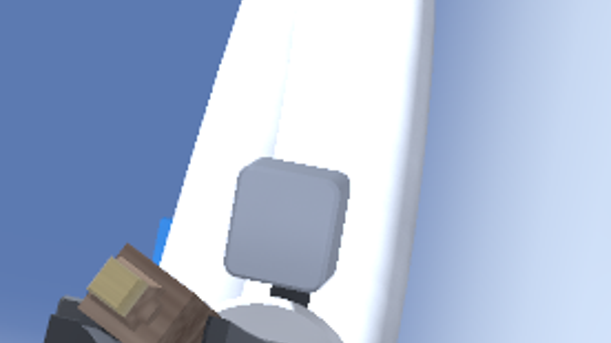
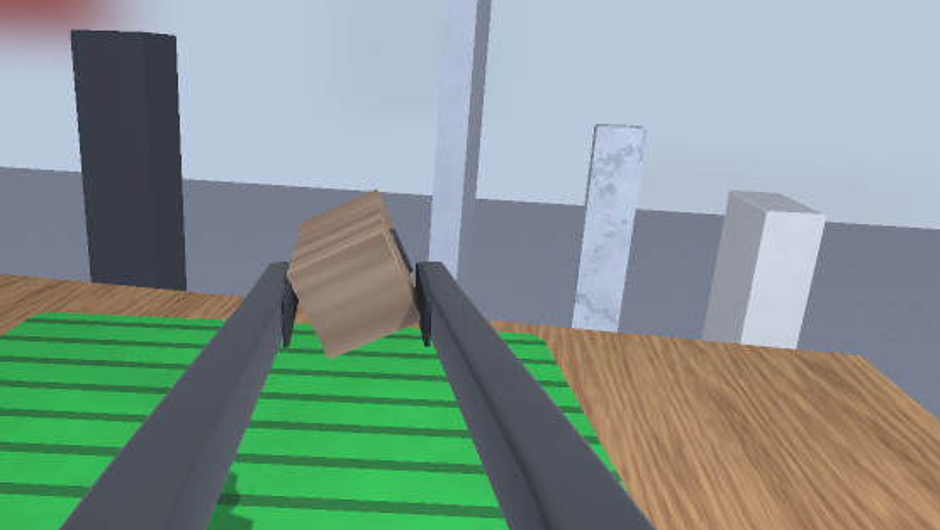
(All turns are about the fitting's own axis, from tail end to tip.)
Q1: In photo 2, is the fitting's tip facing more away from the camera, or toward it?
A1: away

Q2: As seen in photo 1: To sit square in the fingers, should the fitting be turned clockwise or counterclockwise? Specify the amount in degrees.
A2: counterclockwise, 24°
